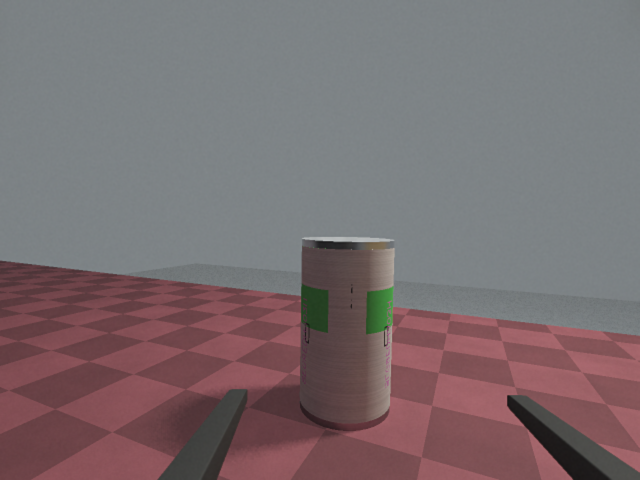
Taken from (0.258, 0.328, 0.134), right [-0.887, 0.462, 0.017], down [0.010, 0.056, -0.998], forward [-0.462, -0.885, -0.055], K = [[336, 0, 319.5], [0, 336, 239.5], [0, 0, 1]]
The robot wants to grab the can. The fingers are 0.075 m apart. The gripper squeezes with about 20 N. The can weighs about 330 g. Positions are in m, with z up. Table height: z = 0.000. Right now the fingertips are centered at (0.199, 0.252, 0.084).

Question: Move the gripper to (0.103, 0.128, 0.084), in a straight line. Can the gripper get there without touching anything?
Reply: No.

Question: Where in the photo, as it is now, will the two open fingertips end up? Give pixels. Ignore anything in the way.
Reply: (328, 289) and (428, 291)
